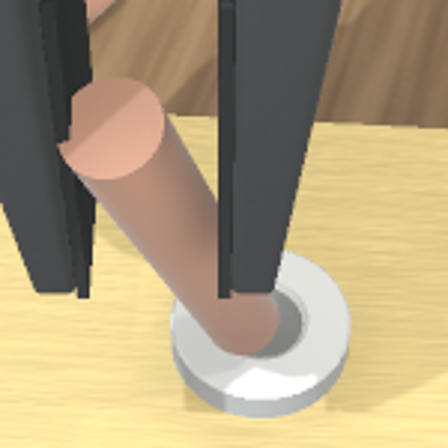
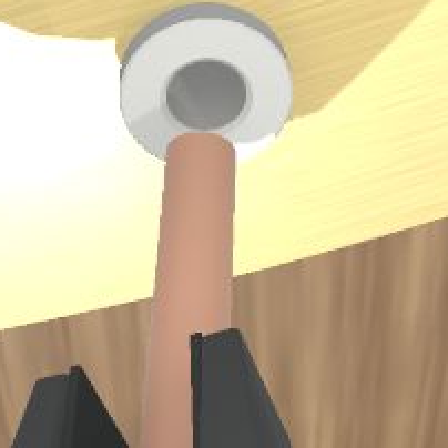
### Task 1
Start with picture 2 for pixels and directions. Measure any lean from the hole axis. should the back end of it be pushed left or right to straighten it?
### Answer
right

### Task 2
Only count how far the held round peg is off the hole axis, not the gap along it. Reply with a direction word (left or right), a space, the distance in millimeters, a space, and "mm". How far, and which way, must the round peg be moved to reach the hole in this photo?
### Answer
right 1.3 mm

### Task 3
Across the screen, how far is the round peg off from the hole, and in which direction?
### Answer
1.3 mm to the left

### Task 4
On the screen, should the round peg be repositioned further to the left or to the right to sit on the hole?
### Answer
It should be repositioned further to the right.

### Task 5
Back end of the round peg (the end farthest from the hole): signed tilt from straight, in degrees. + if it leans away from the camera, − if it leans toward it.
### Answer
19.4°

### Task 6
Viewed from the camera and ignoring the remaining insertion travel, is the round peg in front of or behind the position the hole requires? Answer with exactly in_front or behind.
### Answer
behind
